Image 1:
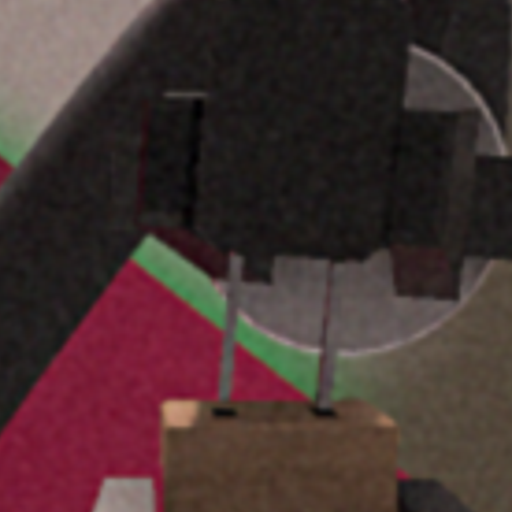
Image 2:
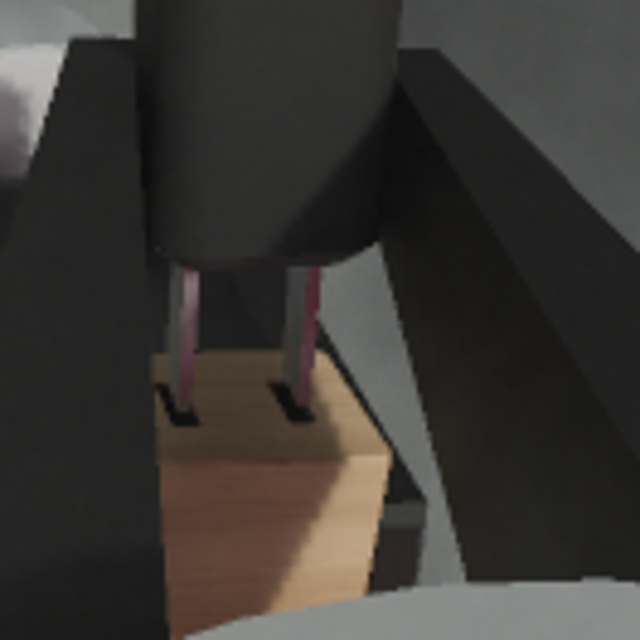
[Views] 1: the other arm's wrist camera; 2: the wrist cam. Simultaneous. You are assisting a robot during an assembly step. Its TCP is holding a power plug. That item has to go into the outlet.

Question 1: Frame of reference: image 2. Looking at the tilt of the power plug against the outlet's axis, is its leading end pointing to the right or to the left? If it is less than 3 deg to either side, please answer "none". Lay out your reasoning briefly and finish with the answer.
Leading end at (237, 393)
30 mm back along its center line: (255, 131)
If it were straight, that would be at (278, 130)
The difference has a component of 23.0 px to the left
At about 10.04 px/mm, that's 23.0 / 10.04 = 2.3 mm
Its rear end leans asin(2.3 / 30) = 4° that way, so its leading end points to the right
Final answer: Right
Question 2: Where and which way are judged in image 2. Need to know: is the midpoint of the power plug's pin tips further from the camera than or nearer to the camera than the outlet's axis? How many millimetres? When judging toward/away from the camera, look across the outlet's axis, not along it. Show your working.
Image 2: leading end at (237, 393), outlet at (235, 402)
Image 1: leading end at (273, 402), outlet at (273, 412)
Let g be the gap along the axis, d the offset away from image 2's camera, and s the offset to the right in image 2
s ≈ 0.1 mm
In image 2 it looks 1.0 mm out along the axis: 0.85 g + 0.52 d = 1.0
In image 1 it looks 1.2 mm out along the axis: 0.99 g - 0.16 d + 0.05 s = 1.2
Solving: g = 1.2 mm, d = 0.0 mm
Final answer: 0.0 mm
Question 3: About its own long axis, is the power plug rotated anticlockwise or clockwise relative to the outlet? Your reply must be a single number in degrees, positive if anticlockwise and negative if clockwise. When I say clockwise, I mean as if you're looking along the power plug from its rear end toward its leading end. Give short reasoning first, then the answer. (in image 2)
Across its leading end, its midline runs from (171, 397) to (302, 389)
Matched to the outlet, that would run from (172, 400) to (301, 386)
So it's rolled about 4° clockwise
Final answer: -4
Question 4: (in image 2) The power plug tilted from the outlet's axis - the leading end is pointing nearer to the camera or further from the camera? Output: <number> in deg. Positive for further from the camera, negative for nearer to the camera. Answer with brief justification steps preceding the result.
Leading end at (237, 393)
30 mm back along its center line: (255, 131)
If it were straight, that would be at (278, 130)
The difference has a component of 4.2 px nearer to the camera
At about 3.79 px/mm, that's 4.2 / 3.79 = 1.1 mm
Its rear end leans asin(1.1 / 30) = 2° that way, so its leading end points further from the camera
Final answer: 2
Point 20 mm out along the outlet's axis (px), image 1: (275, 256)
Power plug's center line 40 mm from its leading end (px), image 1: (303, 86)
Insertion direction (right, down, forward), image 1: [0.01, 0.99, 0.14]
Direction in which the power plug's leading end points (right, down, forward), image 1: [-0.08, 0.99, 0.13]
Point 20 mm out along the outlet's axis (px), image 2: (261, 231)
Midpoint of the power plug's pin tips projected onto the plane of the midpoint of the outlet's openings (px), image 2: (235, 403)
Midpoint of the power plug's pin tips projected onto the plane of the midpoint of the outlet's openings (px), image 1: (273, 411)
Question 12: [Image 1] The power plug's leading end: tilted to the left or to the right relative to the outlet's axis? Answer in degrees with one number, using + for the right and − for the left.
-5
